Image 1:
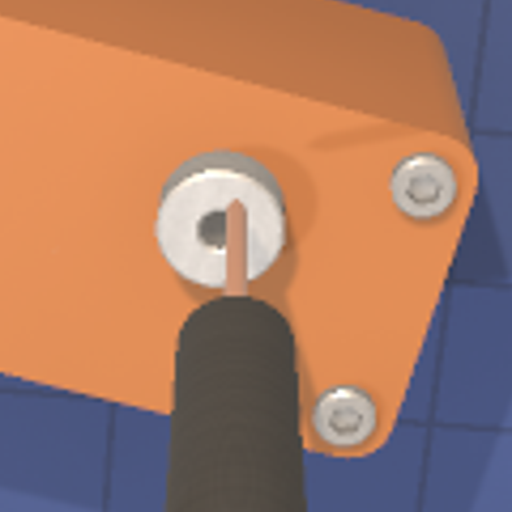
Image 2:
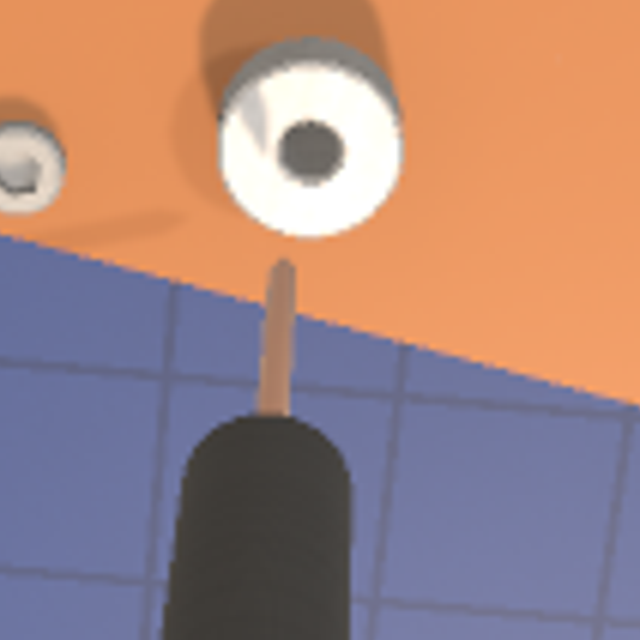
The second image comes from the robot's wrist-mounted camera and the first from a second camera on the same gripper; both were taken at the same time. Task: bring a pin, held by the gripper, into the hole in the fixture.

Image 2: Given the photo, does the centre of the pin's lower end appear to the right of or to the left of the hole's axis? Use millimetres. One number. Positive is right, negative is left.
-1.6
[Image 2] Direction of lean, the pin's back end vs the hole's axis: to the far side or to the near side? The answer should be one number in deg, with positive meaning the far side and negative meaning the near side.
+1
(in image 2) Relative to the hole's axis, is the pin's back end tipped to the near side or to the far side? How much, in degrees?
far side, 1 deg
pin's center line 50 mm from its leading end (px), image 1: [235, 464]
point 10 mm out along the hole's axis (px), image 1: [217, 275]
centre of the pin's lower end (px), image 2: [284, 257]
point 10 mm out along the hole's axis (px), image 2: [310, 205]
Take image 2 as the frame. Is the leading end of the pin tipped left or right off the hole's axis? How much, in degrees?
right, 1 deg
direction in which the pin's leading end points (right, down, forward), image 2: [0.03, -0.35, 0.94]
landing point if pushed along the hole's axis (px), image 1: [237, 179]
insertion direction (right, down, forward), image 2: [0.01, -0.33, 0.94]
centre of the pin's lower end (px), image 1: [236, 199]
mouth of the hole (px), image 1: [220, 231]
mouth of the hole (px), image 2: [310, 152]
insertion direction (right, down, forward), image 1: [-0.01, -0.31, 0.95]
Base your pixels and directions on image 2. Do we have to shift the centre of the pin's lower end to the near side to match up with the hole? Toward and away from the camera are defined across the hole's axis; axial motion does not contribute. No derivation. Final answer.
yes
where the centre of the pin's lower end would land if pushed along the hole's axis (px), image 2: [284, 229]
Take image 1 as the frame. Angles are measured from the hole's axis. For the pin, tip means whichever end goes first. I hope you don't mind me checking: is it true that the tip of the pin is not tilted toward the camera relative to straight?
Yes
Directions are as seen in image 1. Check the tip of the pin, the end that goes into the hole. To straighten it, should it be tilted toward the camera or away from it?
Toward the camera
